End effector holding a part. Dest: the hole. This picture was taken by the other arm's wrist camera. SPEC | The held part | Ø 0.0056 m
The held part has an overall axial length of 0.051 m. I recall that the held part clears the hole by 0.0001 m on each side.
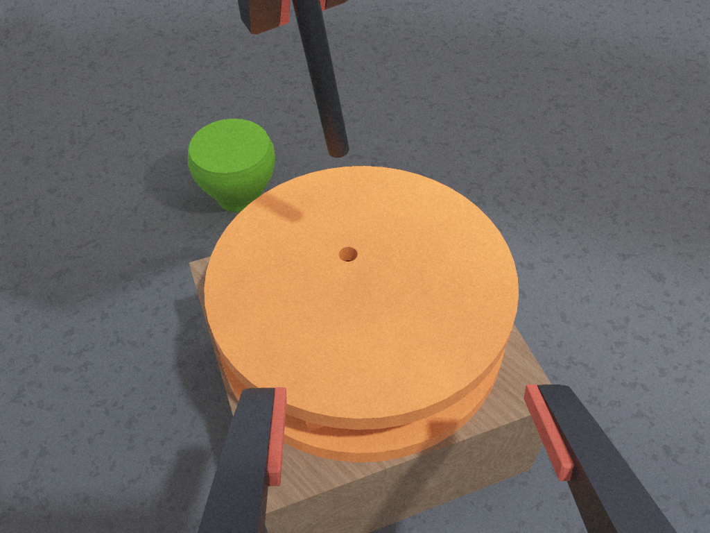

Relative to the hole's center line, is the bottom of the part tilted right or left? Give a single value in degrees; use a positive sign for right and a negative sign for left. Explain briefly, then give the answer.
Bottom at (338, 149)
30 mm back along its center line: (317, 54)
If it were straight, that would be at (334, 48)
The difference has a component of 16.7 px left
At about 4.52 px/mm, that's 16.7 / 4.52 = 3.7 mm
Its back end leans asin(3.7 / 30) = 7° that way, so its bottom points right
Answer: 7
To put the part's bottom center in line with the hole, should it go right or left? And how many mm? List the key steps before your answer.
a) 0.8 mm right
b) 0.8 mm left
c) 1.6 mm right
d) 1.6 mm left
Bottom at (338, 149), hole at (348, 253)
Gap along the axis ≈ 44.2 mm
Pushed straight in, it lands at (342, 257)
Its miss has a component of 5.2 px left
Scale that way ≈ 3.25 px/mm
Offset = 5.2 / 3.25 = 1.6 mm
Answer: c
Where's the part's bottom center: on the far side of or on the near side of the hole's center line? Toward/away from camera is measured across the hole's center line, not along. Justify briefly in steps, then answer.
Bottom at (338, 149), hole at (348, 253)
Gap along the axis ≈ 44.2 mm
Pushed straight in, it lands at (342, 257)
Its miss has a component of 3.8 px to the near side
Scale that way ≈ 2.53 px/mm
Offset = 3.8 / 2.53 = 1.5 mm
Answer: Near side
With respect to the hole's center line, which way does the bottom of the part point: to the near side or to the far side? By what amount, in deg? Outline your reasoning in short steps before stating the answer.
If it were straight, the part would be seen about 48° from end-on
It's seen about 45° from end-on
Its back end leans 48 - 45 = 3° to the near side, so its bottom points to the far side
Answer: 3° to the far side
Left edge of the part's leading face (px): (327, 151)
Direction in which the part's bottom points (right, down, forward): [0.13, 0.56, 0.82]
